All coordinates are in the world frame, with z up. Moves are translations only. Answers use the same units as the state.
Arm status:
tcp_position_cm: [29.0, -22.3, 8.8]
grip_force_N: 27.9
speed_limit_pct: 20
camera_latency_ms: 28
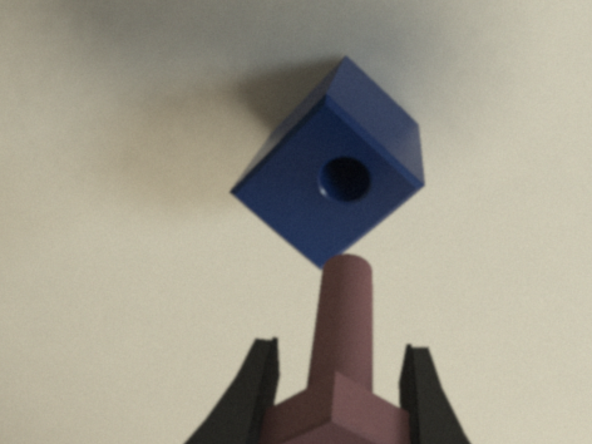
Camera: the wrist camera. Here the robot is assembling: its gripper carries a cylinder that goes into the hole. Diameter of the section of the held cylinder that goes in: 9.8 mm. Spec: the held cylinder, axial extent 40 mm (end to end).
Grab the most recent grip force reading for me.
27.9 N
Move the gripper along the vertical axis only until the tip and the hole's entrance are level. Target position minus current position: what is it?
[0.0, 0.0, -2.4]
